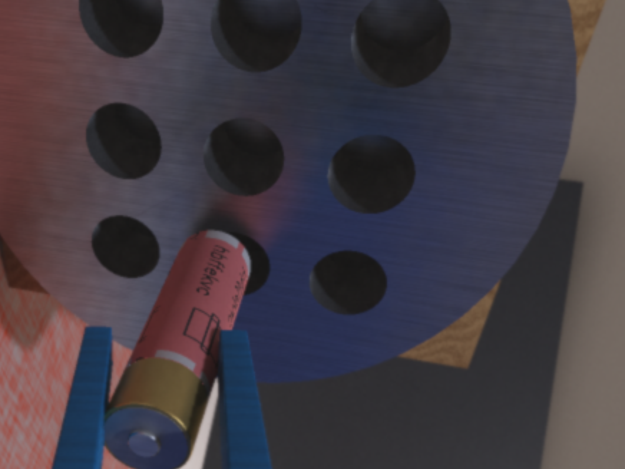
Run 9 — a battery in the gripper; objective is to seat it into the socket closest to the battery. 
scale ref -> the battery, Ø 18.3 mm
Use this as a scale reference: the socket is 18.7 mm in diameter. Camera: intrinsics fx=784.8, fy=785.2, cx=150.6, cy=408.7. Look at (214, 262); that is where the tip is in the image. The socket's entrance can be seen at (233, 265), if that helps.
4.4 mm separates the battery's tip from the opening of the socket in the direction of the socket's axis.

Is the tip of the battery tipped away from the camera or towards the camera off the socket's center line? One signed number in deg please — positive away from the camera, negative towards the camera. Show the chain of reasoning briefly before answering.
Tip at (214, 262)
50 mm back along its center line: (164, 390)
If it were straight, that would be at (160, 394)
The difference has a component of 5.0 px towards the camera
At about 3.52 px/mm, that's 5.0 / 3.52 = 1.4 mm
Its tail end leans asin(1.4 / 50) = 2° that way, so its tip points away from the camera
=> 2
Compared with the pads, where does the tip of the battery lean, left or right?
Right
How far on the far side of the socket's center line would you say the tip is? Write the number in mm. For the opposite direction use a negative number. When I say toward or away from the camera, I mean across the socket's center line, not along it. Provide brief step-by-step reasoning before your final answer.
Tip at (214, 262), socket at (233, 265)
Gap along the axis ≈ 4.4 mm
Pushed straight in, it lands at (218, 253)
Its miss has a component of 5.4 px towards the camera
Scale that way ≈ 3.36 px/mm
Offset = 5.4 / 3.36 = 1.6 mm
=> -1.6
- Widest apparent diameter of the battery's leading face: 74 px
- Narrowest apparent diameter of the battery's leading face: 63 px
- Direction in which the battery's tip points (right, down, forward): [0.26, -0.65, 0.72]
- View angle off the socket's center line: 34 degrees
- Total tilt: 2 degrees
